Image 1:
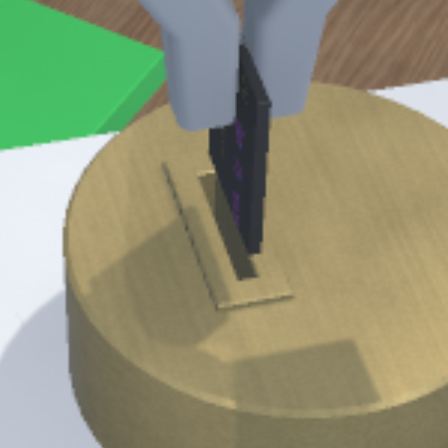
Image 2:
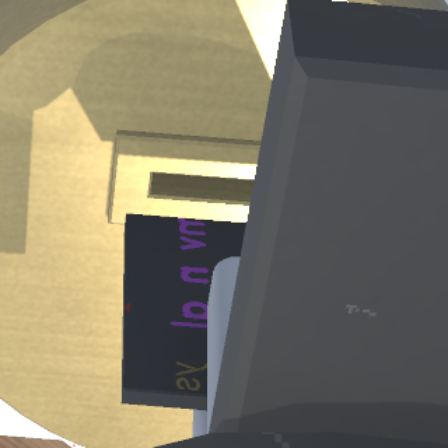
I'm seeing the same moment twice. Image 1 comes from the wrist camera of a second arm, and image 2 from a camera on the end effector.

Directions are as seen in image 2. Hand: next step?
Shift the held part 3.6 mm right and 1.0 mm farther from the camera. Then guide it straight in.
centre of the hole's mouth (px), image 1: (226, 223)
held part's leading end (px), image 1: (234, 202)
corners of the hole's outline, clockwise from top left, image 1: (197, 174), (216, 170), (257, 275), (238, 279)
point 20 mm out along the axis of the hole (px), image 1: (230, 134)
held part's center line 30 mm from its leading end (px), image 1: (241, 59)
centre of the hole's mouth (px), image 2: (252, 192)
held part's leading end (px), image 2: (225, 227)
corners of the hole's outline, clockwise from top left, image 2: (152, 173), (355, 189), (350, 211), (150, 195)
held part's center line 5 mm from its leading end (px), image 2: (228, 251)
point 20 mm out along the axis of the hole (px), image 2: (264, 287)
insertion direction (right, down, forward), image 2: [0.06, -0.60, 0.80]
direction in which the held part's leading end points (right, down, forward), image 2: [0.06, -0.60, 0.80]
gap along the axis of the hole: 8.6 mm
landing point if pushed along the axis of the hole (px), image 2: (222, 189)
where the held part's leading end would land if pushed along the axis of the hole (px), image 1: (232, 239)

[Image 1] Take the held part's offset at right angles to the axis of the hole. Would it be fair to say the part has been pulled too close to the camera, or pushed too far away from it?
pulled

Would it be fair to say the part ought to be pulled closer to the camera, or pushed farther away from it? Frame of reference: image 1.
pushed

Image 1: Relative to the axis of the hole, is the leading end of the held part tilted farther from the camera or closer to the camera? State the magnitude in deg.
0°
